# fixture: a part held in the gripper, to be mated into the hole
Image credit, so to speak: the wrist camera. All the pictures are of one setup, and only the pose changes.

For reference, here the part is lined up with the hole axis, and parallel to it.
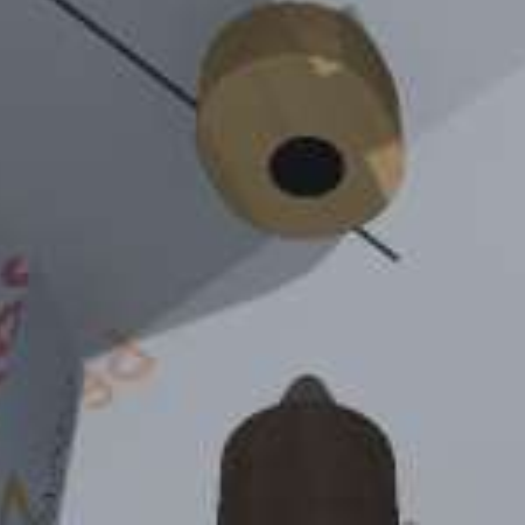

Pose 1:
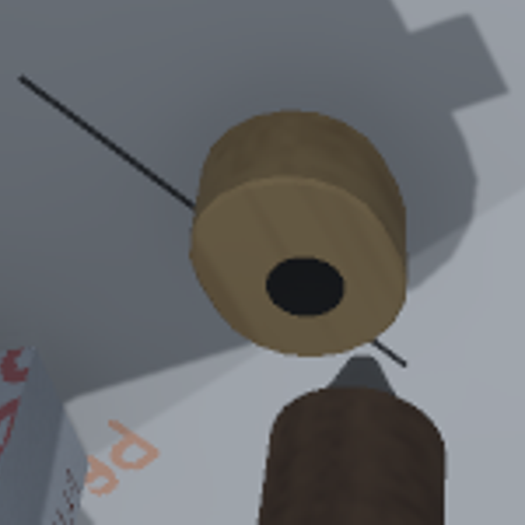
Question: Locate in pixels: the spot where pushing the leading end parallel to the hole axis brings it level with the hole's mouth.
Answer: (365,203)

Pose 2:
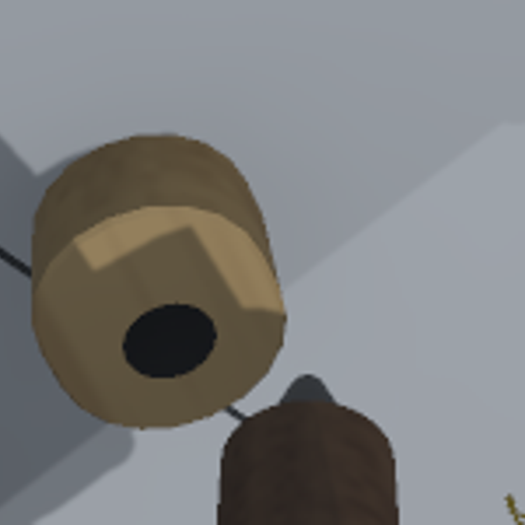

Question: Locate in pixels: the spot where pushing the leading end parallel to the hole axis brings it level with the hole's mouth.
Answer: (299,351)

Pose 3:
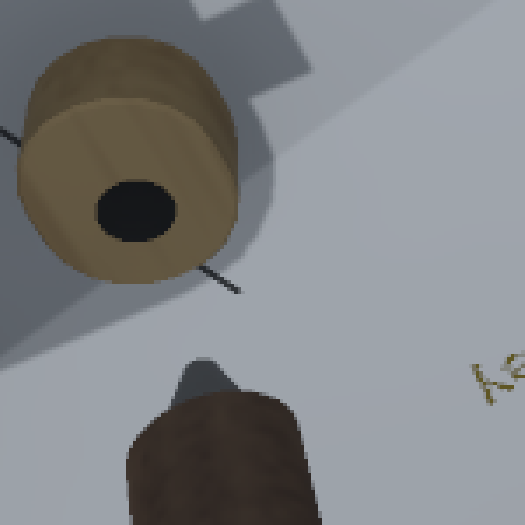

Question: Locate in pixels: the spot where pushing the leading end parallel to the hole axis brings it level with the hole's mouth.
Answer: (200,182)

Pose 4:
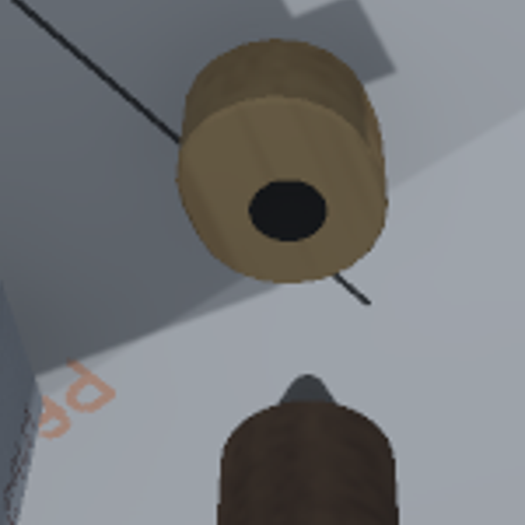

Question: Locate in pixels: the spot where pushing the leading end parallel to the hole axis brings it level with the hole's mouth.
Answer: (306,192)

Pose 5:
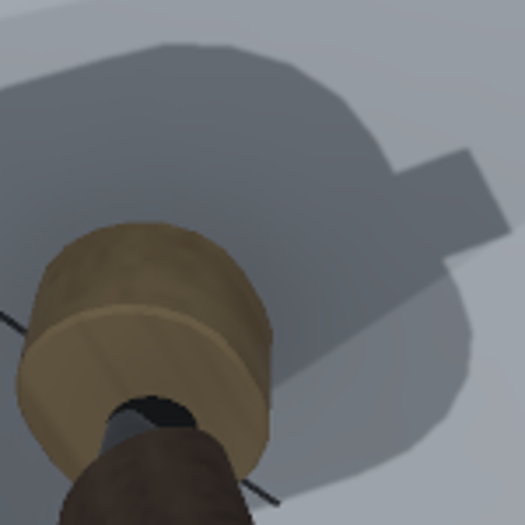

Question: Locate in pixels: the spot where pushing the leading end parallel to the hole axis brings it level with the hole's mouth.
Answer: (127,394)
